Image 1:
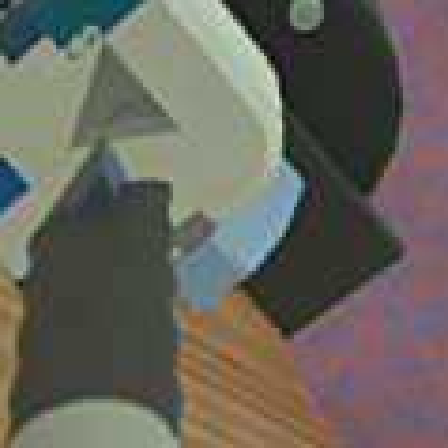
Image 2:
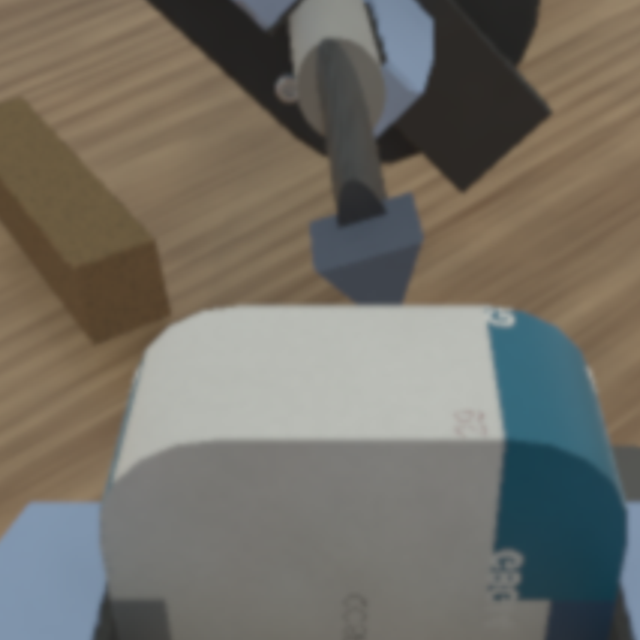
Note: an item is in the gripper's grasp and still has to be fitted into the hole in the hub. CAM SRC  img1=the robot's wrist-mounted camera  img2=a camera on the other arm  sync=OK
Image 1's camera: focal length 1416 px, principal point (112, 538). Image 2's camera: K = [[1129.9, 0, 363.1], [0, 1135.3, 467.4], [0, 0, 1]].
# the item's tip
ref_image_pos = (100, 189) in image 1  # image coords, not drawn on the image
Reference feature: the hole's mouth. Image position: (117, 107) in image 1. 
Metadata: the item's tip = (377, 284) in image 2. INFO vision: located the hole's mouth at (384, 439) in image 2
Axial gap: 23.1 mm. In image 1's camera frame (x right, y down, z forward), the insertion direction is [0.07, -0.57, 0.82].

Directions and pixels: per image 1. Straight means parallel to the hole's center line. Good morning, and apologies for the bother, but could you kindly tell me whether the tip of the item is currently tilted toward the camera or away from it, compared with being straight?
Toward

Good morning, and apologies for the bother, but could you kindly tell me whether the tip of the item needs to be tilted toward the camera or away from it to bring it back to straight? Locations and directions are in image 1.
Away

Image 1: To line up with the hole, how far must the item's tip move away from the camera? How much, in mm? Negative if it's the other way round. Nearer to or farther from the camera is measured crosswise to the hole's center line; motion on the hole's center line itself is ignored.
-0.4

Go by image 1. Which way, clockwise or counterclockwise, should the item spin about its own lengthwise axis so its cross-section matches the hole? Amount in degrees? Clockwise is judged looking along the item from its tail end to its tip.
counterclockwise, 16°

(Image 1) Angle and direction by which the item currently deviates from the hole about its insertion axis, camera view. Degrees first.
16° clockwise

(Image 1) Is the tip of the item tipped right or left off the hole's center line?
left

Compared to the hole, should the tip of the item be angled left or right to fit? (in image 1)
Right.
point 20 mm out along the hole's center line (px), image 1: (103, 173)
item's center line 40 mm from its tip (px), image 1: (90, 424)
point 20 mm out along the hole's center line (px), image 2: (381, 299)
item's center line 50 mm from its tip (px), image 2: (338, 77)
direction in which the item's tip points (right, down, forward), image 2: [0.09, 0.64, -0.76]
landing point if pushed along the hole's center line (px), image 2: (380, 442)
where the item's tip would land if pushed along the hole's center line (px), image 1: (117, 110)

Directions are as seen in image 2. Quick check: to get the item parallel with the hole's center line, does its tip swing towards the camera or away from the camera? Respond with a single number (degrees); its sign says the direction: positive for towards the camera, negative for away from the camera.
0

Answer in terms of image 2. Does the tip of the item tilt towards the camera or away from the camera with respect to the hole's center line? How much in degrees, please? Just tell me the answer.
0°

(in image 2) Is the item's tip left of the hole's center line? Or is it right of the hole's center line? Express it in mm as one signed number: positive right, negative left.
-0.3
